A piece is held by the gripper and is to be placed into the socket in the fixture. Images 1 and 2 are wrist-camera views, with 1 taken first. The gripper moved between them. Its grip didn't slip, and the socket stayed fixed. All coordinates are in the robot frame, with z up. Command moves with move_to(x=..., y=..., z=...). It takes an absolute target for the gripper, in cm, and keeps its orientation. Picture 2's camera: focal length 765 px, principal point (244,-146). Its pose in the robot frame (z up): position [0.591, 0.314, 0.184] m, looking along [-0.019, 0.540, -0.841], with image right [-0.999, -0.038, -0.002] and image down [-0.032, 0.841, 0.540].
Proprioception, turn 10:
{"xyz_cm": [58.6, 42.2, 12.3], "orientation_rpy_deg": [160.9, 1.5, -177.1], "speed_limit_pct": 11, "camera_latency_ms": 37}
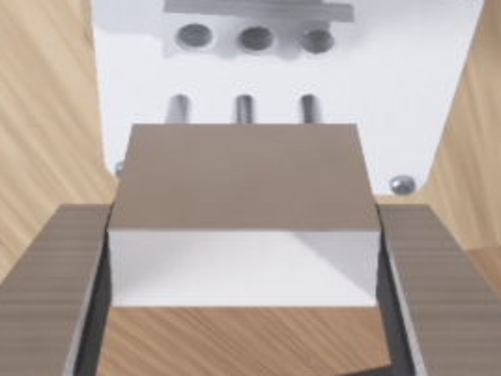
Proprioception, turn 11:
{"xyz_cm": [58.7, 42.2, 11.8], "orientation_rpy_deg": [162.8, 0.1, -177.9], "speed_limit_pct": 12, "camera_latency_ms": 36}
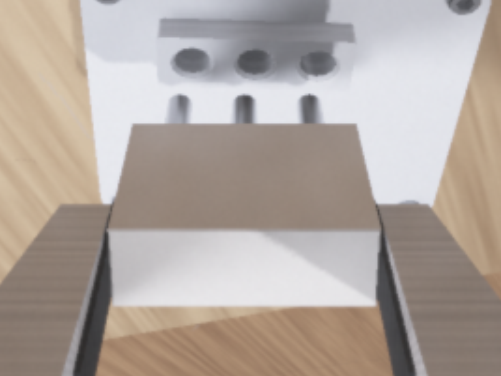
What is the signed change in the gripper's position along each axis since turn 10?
[0.1, 0.0, -0.5]
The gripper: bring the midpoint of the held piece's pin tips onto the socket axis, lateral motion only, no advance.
move_to(x=58.5, y=41.8, z=11.8)
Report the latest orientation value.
[162.8, 0.1, -177.9]
